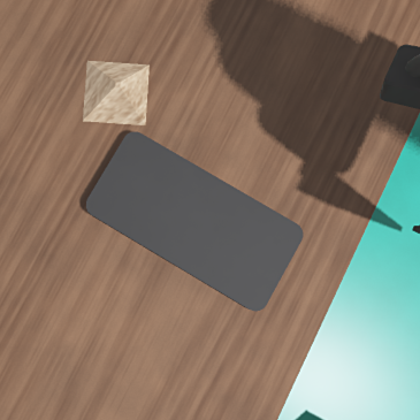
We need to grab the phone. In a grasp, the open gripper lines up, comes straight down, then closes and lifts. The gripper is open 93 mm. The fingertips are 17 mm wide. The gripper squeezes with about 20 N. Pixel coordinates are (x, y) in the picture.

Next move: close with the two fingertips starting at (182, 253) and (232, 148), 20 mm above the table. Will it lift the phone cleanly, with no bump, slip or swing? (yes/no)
no
